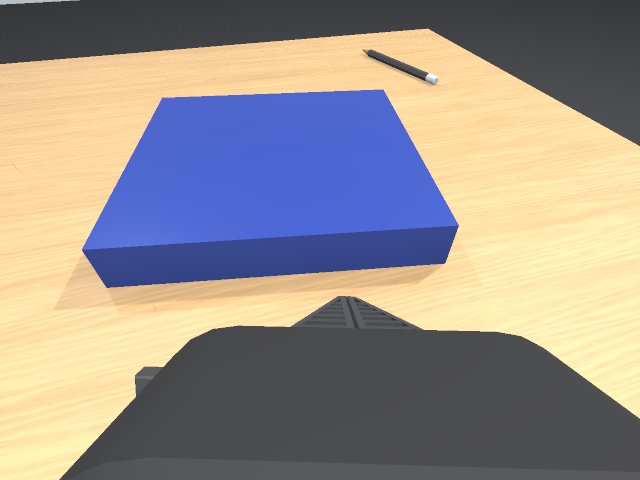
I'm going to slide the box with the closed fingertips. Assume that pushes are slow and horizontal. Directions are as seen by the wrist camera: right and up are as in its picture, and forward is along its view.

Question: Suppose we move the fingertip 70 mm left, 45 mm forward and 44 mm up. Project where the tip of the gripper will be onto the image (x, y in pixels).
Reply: [225, 221]

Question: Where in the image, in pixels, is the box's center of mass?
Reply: [277, 165]

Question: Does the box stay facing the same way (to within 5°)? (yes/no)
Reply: no

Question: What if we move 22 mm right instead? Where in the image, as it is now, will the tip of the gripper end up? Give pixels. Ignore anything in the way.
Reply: [391, 307]

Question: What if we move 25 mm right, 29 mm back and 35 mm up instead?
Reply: [412, 233]

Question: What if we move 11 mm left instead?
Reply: [322, 307]

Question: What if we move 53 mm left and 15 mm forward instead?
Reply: [243, 302]

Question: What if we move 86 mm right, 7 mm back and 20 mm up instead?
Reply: [529, 266]

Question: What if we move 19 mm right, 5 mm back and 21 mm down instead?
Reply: [386, 354]
